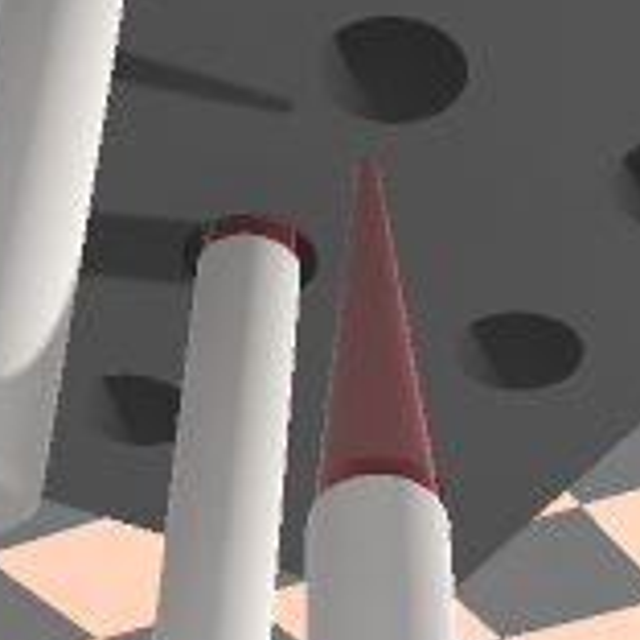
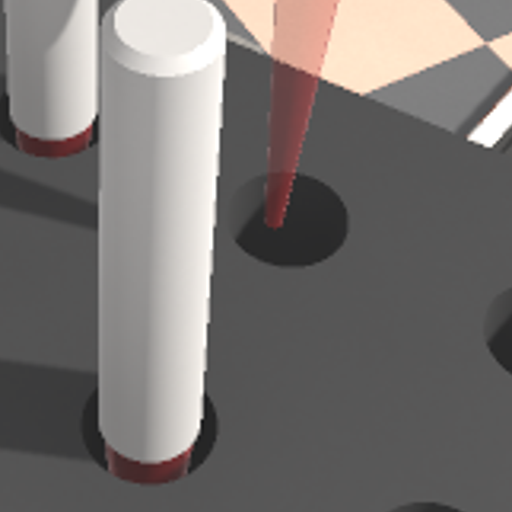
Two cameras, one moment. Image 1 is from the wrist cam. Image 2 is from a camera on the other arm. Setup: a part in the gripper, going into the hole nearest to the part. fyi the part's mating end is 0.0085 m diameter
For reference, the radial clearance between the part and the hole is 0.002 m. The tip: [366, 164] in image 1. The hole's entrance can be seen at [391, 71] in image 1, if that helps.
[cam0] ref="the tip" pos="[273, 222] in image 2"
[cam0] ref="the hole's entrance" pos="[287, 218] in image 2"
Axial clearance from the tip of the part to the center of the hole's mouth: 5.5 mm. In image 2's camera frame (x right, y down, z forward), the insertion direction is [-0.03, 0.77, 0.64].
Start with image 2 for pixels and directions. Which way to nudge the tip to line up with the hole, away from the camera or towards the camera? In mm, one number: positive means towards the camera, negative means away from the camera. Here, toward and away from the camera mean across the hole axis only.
-5

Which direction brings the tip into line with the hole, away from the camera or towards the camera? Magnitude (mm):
away, 5 mm

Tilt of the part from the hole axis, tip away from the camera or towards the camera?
towards

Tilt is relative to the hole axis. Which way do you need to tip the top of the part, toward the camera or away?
toward

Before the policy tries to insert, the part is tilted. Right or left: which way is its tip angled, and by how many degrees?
Left, 2 degrees

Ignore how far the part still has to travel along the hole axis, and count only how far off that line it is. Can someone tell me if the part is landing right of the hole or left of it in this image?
It's landing left of it.

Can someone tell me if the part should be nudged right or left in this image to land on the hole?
It should be nudged right.
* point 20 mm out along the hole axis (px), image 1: [382, 263]
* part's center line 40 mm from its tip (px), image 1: [376, 505]
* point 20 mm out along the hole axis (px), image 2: [301, 79]
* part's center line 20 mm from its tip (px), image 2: [299, 45]
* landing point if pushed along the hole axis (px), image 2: [269, 258]
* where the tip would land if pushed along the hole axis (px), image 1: [369, 115]
